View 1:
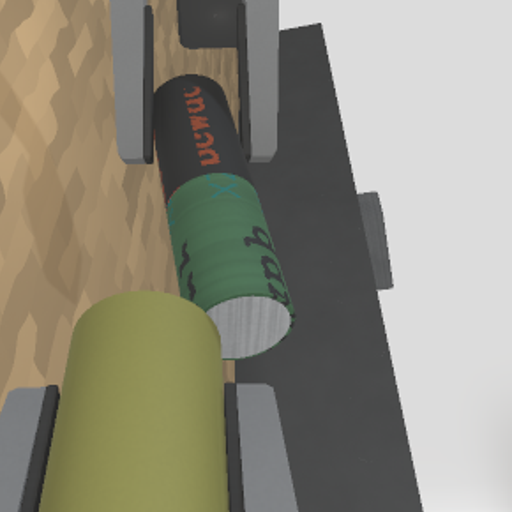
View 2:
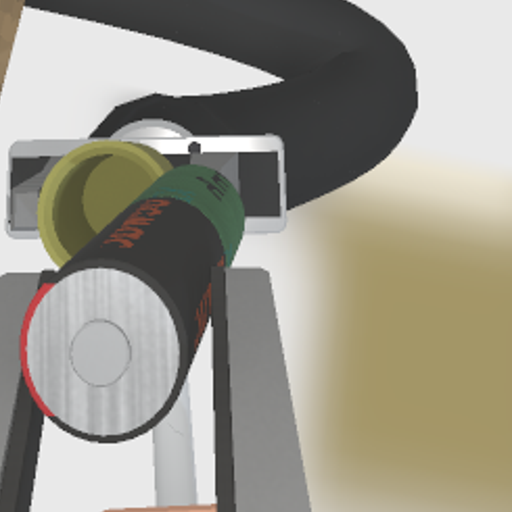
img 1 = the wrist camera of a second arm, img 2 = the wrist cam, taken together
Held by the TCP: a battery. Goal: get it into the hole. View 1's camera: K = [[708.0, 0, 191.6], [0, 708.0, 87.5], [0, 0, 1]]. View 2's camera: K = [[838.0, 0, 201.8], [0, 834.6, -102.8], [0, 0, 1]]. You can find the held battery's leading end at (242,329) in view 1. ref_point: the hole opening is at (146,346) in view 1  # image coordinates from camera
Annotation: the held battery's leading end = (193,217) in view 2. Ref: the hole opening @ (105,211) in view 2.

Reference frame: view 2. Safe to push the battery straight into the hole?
Not yet. Tilt the battery's tail end 8 degrees to the right and 8 degrees toward the top of the picture, pivoting on its leading end. Shift the battery 18.1 mm to the left and 1.1 mm toward the top of the picture. Then push it straight in.
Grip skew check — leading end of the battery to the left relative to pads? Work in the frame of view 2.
No
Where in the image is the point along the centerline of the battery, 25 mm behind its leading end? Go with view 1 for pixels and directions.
(218,230)
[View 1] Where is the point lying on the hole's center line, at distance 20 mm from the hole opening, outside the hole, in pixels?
(151,271)
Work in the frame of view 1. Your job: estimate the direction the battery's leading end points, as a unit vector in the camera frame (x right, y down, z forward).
[0.15, 0.59, -0.80]
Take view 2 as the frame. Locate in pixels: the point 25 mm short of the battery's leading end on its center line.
(170,250)
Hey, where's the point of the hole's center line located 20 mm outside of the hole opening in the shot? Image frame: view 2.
(93,218)
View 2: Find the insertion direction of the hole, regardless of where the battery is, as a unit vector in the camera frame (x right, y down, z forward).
[0.00, 0.29, 0.96]
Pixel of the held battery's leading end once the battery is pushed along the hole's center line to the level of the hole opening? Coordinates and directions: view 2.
(193,216)
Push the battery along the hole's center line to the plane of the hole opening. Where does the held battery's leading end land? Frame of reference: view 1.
(242,338)
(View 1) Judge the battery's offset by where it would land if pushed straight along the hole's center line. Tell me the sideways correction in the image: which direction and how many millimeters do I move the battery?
Left, 18.0 mm
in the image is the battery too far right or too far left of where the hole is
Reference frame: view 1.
too far right
